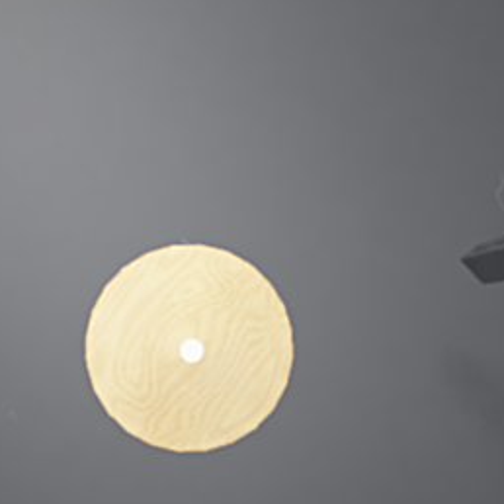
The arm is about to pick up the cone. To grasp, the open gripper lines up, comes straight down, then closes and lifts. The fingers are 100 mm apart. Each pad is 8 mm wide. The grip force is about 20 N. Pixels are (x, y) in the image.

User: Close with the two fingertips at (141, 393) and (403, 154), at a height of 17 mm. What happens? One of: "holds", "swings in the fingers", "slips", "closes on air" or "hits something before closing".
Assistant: slips
